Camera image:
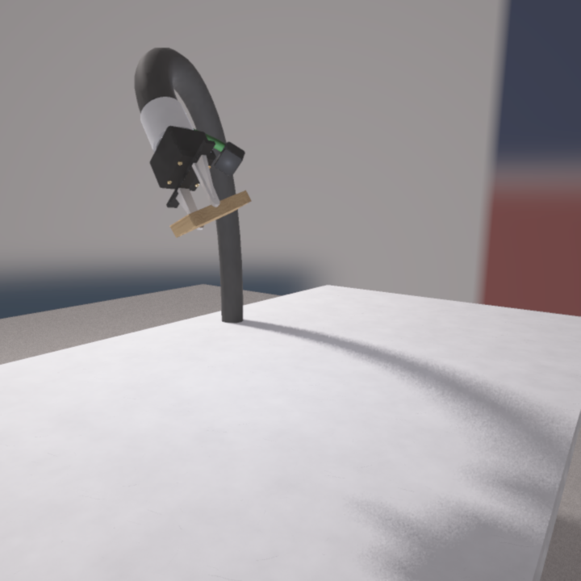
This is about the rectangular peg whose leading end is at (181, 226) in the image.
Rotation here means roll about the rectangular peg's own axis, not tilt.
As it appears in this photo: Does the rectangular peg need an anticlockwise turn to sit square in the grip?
Yes
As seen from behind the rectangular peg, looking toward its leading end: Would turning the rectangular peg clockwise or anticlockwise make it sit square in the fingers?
Clockwise
